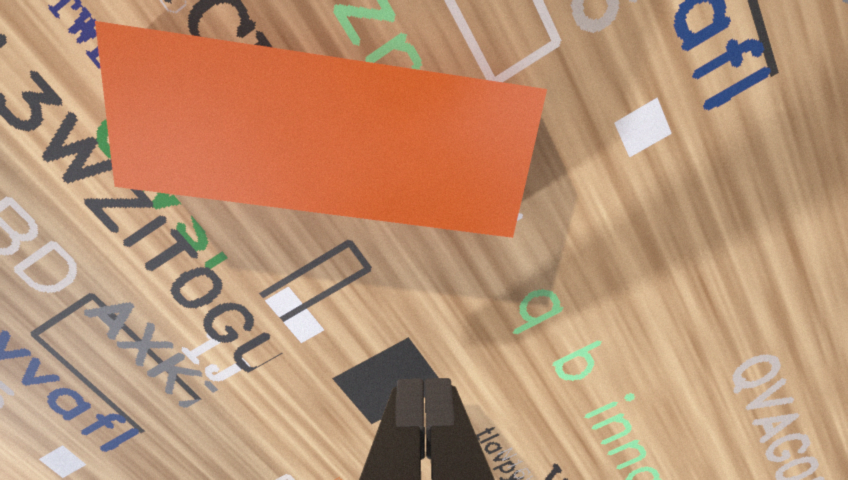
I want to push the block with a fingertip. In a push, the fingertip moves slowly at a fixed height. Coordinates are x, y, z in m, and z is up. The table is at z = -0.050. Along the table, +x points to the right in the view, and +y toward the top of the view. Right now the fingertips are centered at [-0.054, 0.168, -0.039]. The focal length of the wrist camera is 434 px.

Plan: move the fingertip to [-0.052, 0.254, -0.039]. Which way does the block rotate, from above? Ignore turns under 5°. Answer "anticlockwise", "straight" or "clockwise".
anticlockwise
